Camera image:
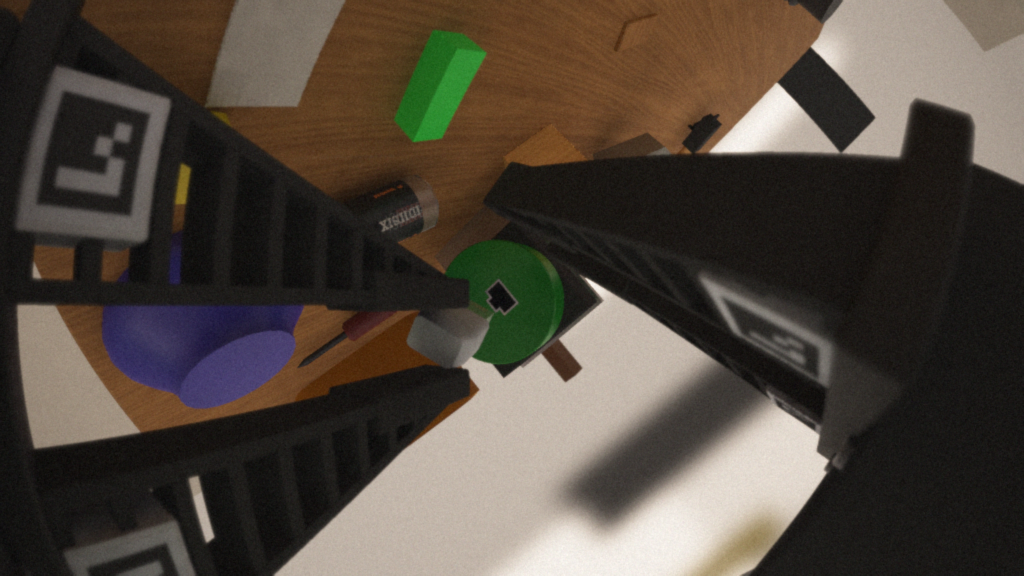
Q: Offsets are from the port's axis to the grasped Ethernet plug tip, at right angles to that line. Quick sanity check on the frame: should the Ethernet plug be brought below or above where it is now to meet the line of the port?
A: Above
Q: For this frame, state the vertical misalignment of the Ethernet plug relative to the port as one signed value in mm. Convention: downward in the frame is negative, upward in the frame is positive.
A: -4 mm
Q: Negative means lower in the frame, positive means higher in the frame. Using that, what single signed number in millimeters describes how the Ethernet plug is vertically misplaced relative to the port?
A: -4 mm
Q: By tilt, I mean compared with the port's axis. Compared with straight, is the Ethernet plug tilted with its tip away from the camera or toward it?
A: It's tilted with its tip away from the camera.
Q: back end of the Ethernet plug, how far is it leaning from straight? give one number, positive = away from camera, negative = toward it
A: -2°
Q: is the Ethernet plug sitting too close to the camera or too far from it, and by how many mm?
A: too close to the camera, 2 mm
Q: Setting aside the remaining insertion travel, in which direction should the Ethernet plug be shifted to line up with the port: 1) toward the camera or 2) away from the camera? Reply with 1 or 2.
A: 2
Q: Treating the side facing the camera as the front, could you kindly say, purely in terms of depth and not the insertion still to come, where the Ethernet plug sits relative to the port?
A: In front of it
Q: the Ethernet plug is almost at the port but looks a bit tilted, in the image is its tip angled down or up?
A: its tip is angled up.
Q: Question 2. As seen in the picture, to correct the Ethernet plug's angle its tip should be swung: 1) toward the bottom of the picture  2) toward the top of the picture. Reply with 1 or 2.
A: 1
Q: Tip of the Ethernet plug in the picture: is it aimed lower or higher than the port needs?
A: higher
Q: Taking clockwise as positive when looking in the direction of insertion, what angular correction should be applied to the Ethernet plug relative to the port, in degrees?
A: 21°
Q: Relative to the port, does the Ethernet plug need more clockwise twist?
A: Yes.
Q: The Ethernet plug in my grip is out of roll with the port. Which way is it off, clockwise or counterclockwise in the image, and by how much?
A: Counterclockwise, by 21°.
